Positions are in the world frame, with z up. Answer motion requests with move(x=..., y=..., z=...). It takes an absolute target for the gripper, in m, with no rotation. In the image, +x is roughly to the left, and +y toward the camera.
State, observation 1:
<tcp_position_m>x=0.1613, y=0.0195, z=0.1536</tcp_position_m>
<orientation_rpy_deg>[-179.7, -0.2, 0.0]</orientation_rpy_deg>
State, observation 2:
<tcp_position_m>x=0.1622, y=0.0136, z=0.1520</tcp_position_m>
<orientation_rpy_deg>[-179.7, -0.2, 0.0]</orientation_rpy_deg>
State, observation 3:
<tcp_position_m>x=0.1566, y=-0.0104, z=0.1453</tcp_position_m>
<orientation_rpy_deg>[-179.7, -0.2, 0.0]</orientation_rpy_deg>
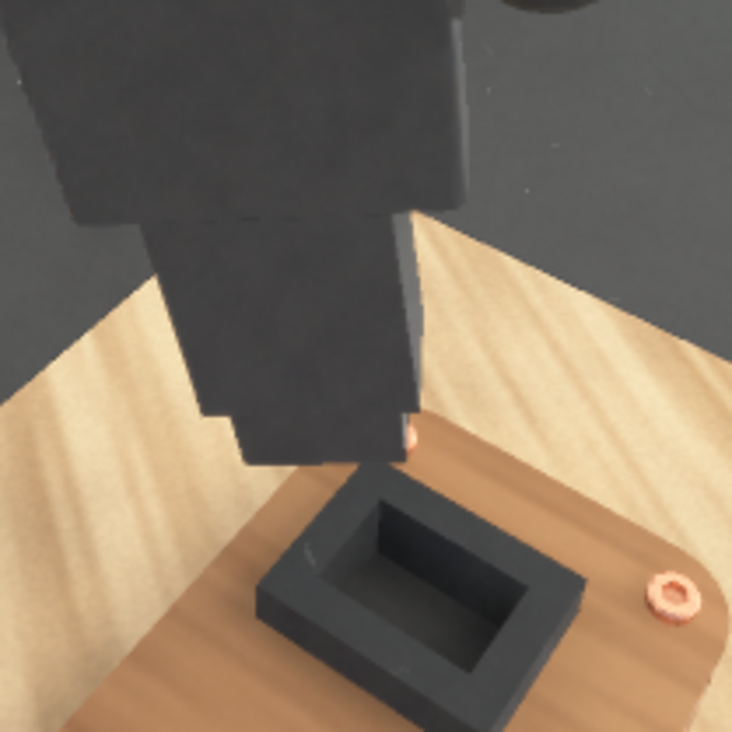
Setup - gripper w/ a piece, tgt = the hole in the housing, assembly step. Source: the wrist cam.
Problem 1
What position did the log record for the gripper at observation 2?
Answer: x=0.1622, y=0.0136, z=0.1520
